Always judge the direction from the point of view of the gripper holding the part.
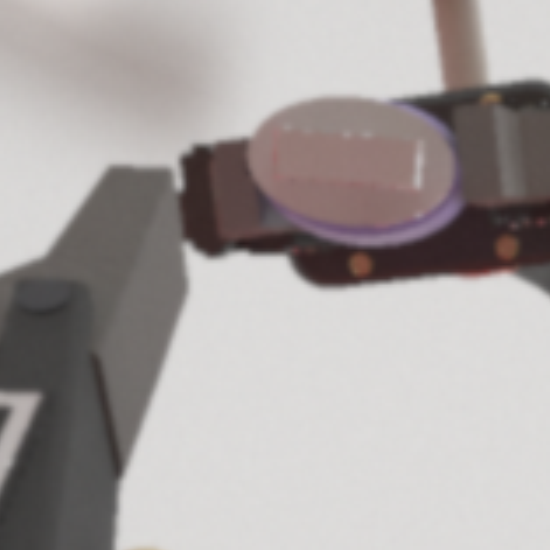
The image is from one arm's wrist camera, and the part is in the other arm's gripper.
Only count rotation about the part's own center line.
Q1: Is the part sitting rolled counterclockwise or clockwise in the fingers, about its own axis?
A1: Counterclockwise
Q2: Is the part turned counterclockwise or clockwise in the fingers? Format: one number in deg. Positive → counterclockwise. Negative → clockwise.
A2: 12
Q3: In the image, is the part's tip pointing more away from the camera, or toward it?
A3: Toward
